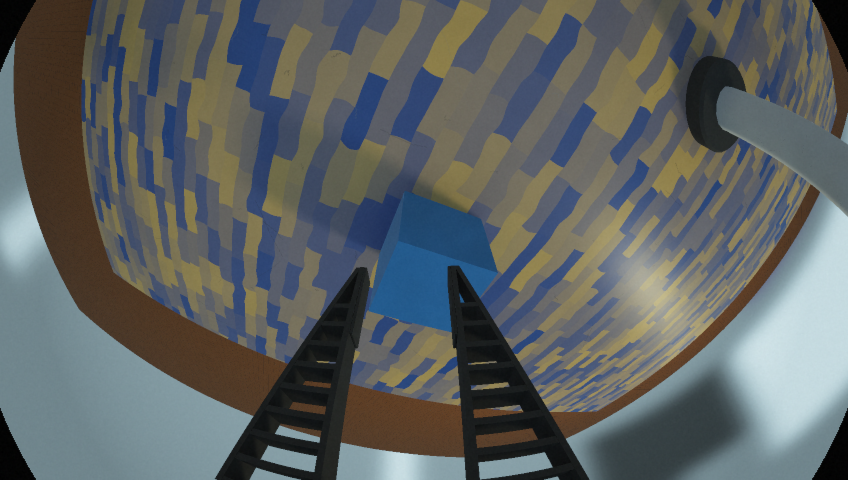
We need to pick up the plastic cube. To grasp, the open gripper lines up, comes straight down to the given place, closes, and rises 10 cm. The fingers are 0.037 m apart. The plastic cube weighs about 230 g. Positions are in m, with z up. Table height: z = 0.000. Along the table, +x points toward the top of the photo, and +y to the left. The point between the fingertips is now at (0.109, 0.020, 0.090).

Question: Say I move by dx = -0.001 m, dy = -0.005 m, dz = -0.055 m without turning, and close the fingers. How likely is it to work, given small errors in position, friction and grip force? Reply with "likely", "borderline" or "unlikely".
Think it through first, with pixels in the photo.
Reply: Open fingertips: (390, 217) and (449, 215)
Their height above the table: 0.035 m
Way in: clear.
The fingers overlap it by 0.028 m from their tips.
They meet a corner or a slope.
That's too steep for friction to hold.
Answer: unlikely

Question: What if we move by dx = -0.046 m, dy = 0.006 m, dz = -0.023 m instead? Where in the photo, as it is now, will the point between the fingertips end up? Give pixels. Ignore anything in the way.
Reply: (402, 303)

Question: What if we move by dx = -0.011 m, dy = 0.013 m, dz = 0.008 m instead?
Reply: (380, 302)

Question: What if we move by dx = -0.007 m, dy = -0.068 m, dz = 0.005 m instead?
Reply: (545, 290)

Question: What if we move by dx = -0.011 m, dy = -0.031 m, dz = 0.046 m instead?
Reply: (485, 374)
